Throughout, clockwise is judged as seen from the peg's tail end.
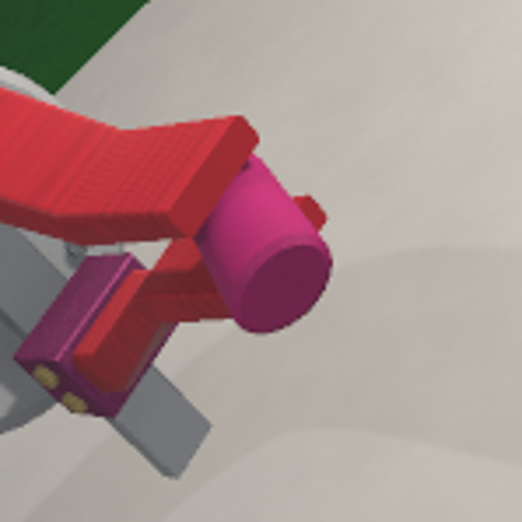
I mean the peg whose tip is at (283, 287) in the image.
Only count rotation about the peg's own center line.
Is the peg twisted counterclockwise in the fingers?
No
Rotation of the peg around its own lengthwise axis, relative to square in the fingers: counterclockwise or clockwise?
Clockwise
